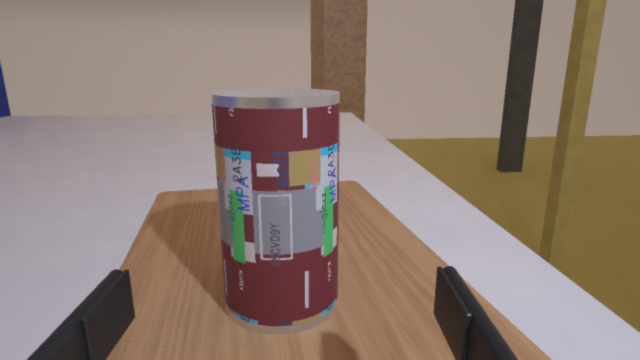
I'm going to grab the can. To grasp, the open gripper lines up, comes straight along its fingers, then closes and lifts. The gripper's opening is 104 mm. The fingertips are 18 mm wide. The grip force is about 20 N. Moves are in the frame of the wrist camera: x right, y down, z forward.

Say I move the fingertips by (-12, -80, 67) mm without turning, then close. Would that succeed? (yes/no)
yes

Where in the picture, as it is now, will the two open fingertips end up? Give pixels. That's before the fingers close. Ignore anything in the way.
(166, 97) and (374, 97)

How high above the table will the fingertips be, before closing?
120 mm
